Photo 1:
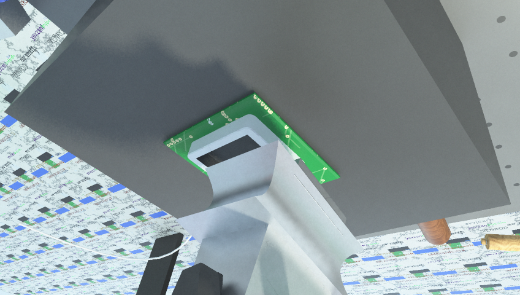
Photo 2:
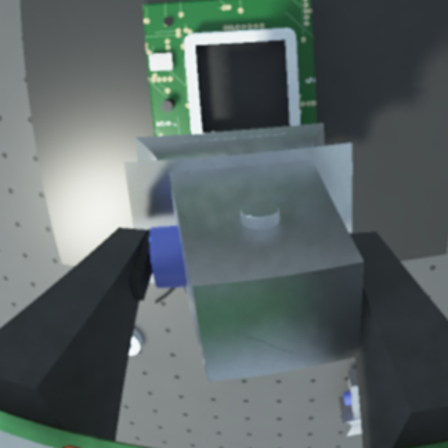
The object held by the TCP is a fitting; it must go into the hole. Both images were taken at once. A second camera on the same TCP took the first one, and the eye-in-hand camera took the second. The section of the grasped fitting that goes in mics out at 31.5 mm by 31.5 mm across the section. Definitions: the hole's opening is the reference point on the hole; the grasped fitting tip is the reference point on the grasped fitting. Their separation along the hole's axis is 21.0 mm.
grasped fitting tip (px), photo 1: (289, 196)
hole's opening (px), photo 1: (244, 167)
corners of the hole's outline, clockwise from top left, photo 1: (195, 158), (247, 134), (294, 175), (242, 193)
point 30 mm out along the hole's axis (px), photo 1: (231, 227)
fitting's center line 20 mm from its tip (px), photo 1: (275, 239)
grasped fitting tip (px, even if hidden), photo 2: (232, 178)
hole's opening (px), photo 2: (242, 87)
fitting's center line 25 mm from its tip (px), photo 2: (242, 209)
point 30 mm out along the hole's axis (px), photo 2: (234, 105)
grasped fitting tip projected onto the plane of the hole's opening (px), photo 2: (238, 156)
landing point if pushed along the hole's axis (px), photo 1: (294, 153)

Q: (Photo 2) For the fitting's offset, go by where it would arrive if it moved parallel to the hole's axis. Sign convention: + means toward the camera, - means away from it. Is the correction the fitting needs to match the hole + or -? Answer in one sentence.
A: The correction is +.

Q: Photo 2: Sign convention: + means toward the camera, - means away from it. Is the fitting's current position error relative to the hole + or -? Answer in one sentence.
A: The error is -.

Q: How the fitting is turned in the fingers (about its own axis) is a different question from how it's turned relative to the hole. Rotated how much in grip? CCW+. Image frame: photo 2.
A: +2°

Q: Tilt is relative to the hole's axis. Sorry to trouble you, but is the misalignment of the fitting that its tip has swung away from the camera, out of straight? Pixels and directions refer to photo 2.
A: Yes

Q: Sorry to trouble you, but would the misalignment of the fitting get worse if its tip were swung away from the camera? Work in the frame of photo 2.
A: Yes

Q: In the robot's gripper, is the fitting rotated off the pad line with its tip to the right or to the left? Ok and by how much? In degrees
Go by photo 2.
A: 12 degrees left

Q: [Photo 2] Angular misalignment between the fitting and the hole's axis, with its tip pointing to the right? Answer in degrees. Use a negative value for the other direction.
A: -10
